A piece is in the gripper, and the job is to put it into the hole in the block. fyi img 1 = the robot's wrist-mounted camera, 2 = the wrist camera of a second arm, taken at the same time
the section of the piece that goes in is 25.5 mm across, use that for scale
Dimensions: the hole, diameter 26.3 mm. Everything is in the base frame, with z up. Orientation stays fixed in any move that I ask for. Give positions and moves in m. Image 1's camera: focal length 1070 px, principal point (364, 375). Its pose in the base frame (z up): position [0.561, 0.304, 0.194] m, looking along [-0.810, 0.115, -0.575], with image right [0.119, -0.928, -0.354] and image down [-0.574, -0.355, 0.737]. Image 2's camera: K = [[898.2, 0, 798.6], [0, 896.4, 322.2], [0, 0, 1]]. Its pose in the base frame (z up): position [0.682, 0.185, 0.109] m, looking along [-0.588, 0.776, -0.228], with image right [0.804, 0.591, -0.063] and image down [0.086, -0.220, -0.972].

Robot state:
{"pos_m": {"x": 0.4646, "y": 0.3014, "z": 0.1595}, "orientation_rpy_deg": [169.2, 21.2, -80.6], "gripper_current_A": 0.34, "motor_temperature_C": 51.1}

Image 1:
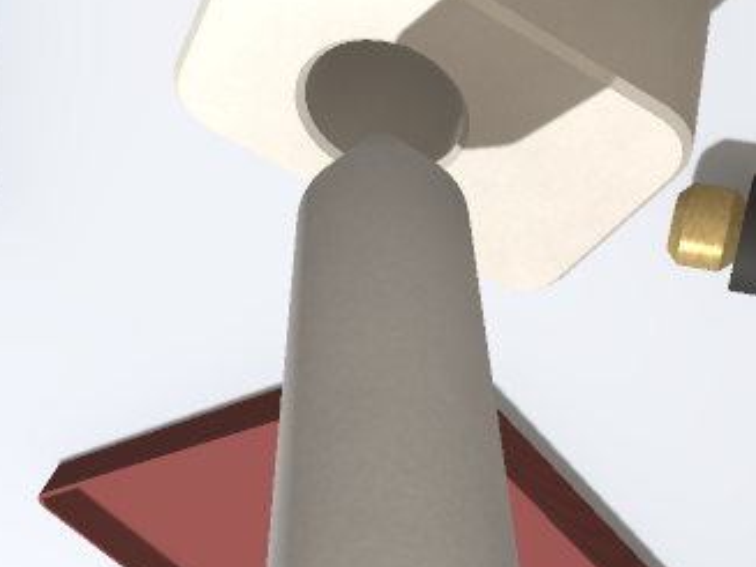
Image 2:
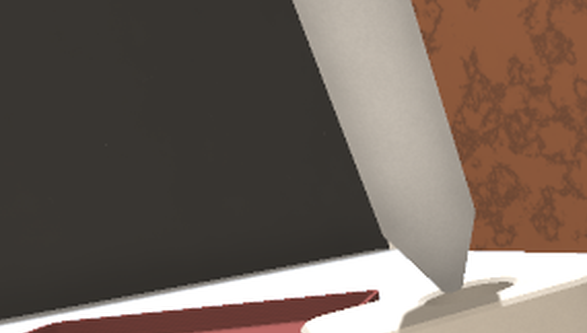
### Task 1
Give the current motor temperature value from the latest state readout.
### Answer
51.1 C
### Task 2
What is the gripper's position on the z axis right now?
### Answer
0.1595 m
